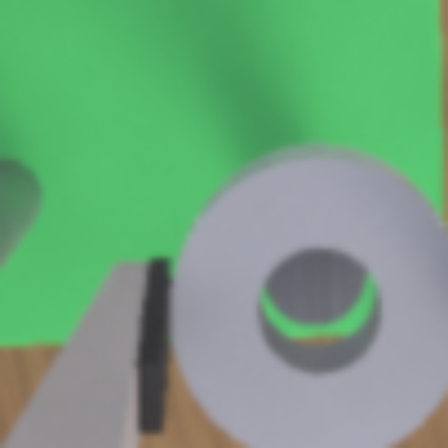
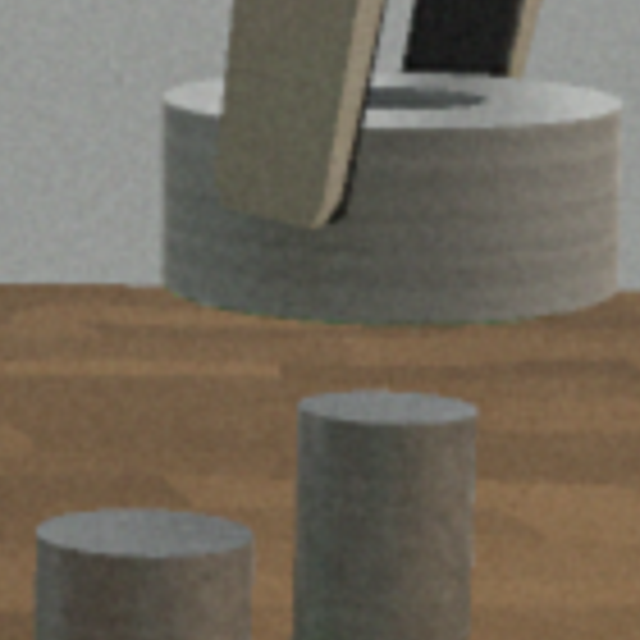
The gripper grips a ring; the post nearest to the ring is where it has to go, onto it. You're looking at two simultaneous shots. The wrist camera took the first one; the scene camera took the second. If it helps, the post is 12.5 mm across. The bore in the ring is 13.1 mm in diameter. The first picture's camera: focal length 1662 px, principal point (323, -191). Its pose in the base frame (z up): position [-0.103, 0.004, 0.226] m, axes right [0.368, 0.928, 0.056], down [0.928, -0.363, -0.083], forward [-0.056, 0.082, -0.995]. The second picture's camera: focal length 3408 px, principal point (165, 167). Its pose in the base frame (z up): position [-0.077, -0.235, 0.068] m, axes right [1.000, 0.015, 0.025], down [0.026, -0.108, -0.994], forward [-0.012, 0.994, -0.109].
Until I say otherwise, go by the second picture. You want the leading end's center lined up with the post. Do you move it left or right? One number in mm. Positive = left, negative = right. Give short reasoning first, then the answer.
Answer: Leading end at (388, 284), post at (387, 407)
Gap along the axis ≈ 8.6 mm
Pushed straight on, it lands at (384, 407)
Its miss has a component of 3.5 px left
Scale that way ≈ 14.36 px/mm
Offset = 3.5 / 14.36 = 0.2 mm
Final answer: -0.2
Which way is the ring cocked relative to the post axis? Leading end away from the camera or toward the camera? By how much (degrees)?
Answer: 2° away
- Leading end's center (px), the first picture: (317, 285)
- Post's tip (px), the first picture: (314, 272)
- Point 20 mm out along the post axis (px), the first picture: (324, 309)
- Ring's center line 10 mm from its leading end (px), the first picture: (319, 304)
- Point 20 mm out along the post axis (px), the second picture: (397, 122)
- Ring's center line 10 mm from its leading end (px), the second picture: (390, 142)
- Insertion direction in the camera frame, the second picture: [-0.02, 0.99, 0.11]
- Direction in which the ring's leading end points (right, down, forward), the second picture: [-0.01, 0.99, 0.14]
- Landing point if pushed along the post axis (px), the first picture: (314, 270)
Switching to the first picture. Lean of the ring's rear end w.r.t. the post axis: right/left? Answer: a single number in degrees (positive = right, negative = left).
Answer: -2
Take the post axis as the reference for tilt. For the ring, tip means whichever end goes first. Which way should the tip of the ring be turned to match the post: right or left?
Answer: Left
